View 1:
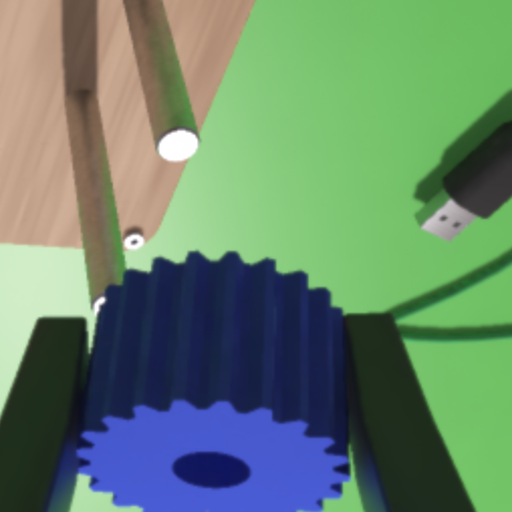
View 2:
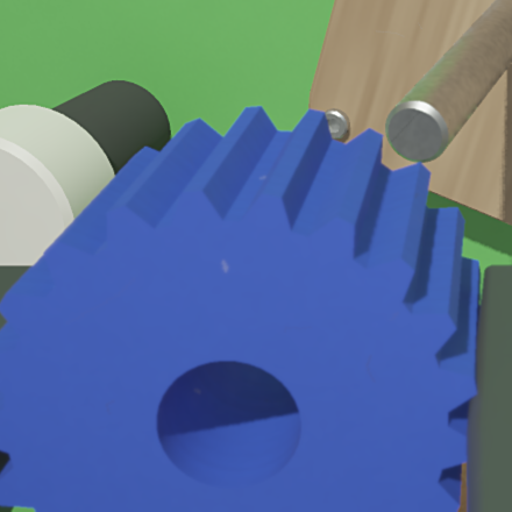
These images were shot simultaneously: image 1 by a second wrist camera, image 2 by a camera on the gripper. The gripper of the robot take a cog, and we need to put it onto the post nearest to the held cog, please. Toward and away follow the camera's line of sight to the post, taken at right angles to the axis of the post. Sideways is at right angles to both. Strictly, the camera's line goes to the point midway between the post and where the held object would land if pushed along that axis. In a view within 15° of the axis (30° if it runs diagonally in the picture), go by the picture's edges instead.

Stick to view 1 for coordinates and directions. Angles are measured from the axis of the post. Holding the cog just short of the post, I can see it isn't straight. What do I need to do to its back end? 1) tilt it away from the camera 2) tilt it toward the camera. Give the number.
2

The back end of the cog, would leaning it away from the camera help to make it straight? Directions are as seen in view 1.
No

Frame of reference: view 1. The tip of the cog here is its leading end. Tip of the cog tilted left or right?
Right
